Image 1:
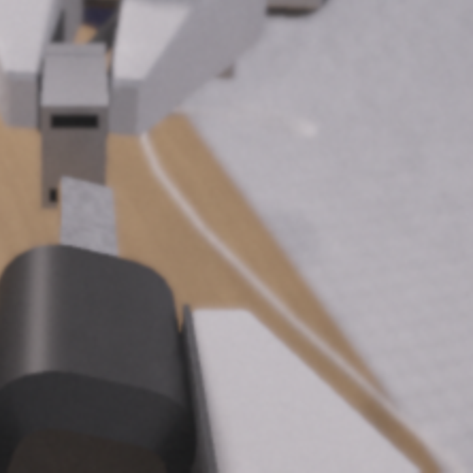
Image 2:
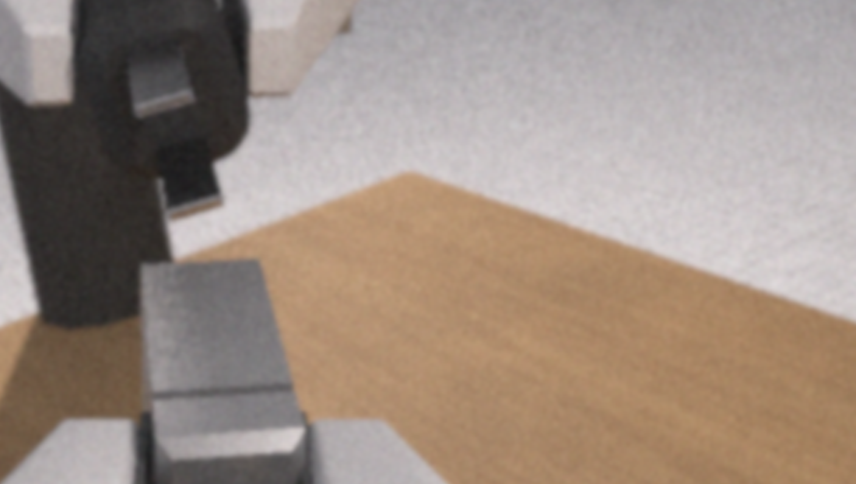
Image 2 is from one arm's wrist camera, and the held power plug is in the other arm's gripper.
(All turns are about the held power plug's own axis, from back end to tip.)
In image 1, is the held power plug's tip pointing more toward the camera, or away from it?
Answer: Away
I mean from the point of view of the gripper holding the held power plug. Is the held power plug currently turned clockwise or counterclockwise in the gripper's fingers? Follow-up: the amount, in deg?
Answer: Clockwise, 15 deg
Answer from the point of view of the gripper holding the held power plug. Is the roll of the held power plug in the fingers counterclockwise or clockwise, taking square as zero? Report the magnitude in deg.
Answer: Clockwise, 15 deg
